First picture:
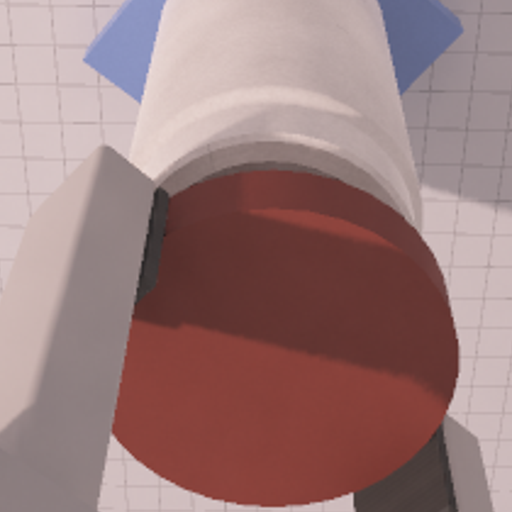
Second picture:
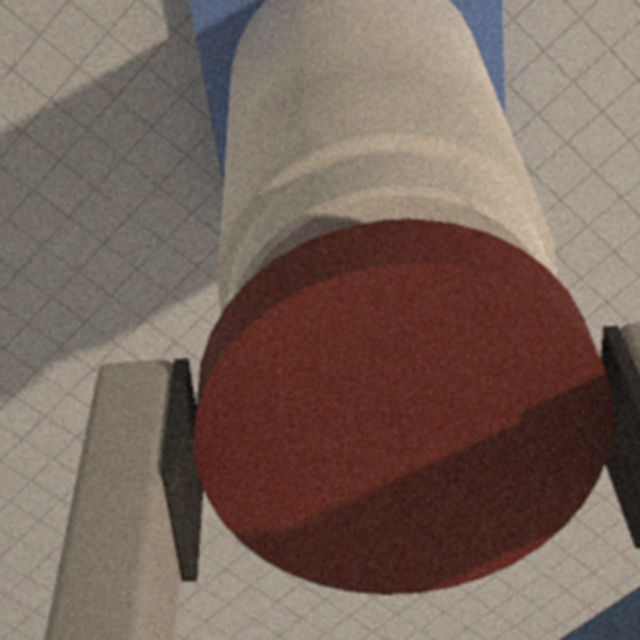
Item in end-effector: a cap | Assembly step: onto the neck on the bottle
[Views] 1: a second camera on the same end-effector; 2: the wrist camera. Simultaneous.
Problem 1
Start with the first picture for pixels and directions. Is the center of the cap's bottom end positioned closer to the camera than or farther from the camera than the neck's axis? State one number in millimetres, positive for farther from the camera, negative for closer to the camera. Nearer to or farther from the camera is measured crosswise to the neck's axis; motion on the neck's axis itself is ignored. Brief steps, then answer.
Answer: The first picture: leading end at [272, 325], neck at [270, 271]
The second picture: leading end at [396, 394], neck at [395, 341]
Let g be the gap along the axis, d the offset away from the first picture's camera, and s the offset to the right in the first picture
s ≈ 0.5 mm
In the first picture it looks 8.4 mm out along the axis: 0.54 g + 0.84 d = 8.4
In the second picture it looks 7.3 mm out along the axis: 0.56 g - 0.66 d + 0.5 s = 7.3
Solving: g = 13.9 mm, d = 1.1 mm
So: 1.1
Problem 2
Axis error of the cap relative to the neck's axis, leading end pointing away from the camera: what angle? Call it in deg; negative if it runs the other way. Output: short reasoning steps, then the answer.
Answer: If it were straight, the cap would be seen about 35° from end-on
It's seen about 35° from end-on
Its rear end leans 35 - 35 = 0°
So: 0
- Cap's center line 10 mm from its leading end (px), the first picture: [272, 364]
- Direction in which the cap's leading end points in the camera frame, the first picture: [0.01, -0.54, 0.84]
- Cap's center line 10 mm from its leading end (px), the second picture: [402, 439]
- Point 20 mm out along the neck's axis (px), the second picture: [408, 423]
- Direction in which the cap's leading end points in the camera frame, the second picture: [-0.03, -0.59, 0.81]
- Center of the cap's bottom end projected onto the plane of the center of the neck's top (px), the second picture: [387, 339]
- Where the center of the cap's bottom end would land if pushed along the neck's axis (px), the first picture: [272, 276]
